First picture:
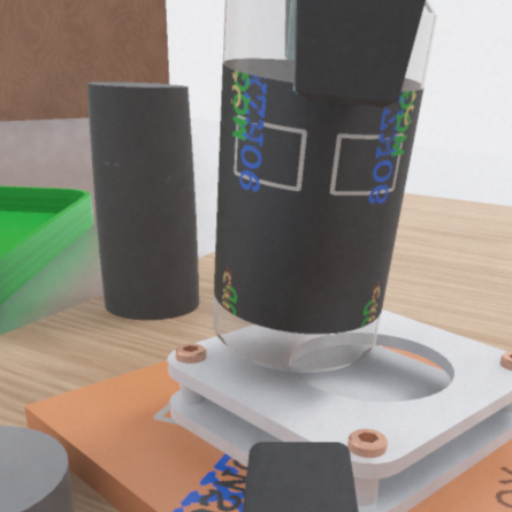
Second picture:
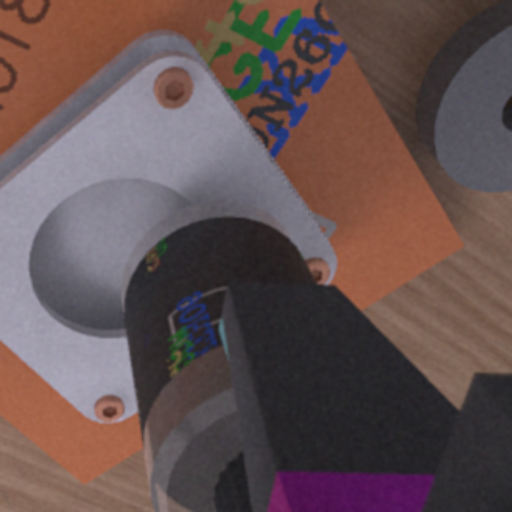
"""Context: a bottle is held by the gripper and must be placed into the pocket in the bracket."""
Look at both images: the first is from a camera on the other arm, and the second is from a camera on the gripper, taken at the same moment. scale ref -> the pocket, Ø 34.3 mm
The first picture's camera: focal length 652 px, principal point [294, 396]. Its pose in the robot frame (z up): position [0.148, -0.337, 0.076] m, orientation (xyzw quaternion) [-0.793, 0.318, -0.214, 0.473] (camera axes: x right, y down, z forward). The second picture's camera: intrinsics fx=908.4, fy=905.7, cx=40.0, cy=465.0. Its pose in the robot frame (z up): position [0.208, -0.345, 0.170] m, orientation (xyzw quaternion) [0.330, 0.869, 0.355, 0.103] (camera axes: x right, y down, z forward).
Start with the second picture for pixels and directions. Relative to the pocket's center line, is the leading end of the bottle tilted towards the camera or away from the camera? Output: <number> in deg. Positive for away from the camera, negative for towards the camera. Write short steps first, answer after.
Leading end at [209, 282]
10 mm back along its center line: [217, 307]
If it were straight, that would be at [220, 312]
The difference has a component of 4.9 px towards the camera
At about 4.58 px/mm, that's 4.9 / 4.58 = 1.1 mm
Its tail end leans asin(1.1 / 10) = 6° that way, so its leading end points away from the camera
=> +6
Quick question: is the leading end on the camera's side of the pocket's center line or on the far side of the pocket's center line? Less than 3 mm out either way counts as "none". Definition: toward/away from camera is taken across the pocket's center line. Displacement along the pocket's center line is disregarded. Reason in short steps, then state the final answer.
The second picture: leading end at [209, 282], pocket at [119, 263]
The first picture: leading end at [294, 336], pocket at [371, 363]
Let g be the gap along the axis, d the offset away from the second picture's camera, and s the offset to the right in the second picture
s ≈ 14.9 mm
In the second picture it looks 7.3 mm out along the axis: 0.53 g + 0.85 d - 0.07 s = 7.3
In the first picture it looks 4.0 mm out along the axis: 0.91 g + 0.35 d - 0.22 s = 4.0
Solving: g = 5.6 mm, d = 6.4 mm
=> far side
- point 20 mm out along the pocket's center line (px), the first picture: [380, 269]
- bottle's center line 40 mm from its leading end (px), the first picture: [317, 128]
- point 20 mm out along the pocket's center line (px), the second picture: [133, 324]
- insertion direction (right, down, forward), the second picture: [-0.06, -0.68, 0.73]
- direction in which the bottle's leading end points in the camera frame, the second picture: [0.00, -0.61, 0.79]
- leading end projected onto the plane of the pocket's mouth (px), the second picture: [204, 266]
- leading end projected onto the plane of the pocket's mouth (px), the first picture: [293, 360]
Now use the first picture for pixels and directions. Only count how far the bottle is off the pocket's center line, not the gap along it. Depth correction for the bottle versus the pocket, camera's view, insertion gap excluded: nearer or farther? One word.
farther
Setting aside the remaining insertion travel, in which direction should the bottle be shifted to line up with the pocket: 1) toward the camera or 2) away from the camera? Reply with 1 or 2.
2
